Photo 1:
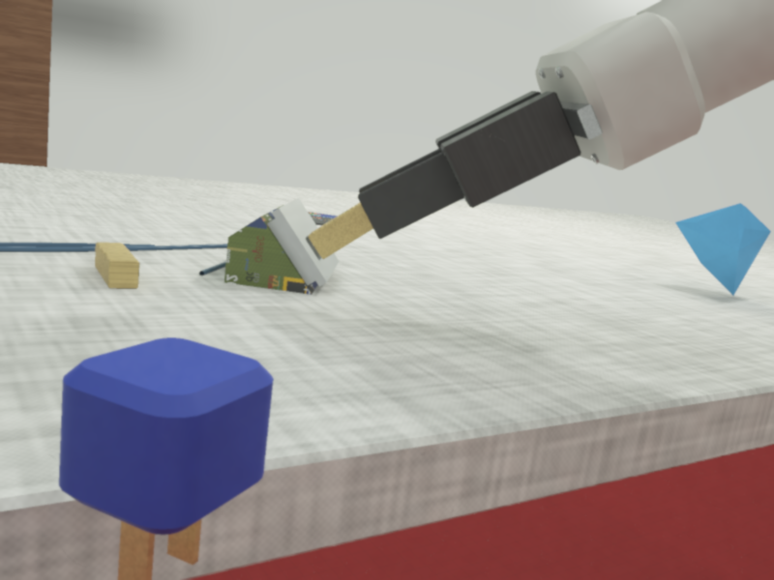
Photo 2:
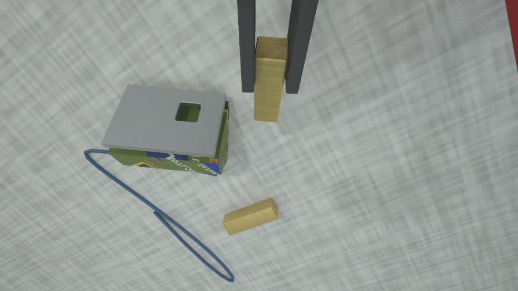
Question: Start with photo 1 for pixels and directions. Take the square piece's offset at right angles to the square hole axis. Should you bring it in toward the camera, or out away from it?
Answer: Out away from it
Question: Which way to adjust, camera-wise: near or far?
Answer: Far.
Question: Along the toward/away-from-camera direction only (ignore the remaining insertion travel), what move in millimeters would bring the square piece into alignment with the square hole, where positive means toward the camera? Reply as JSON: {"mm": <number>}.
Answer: {"mm": -48.7}
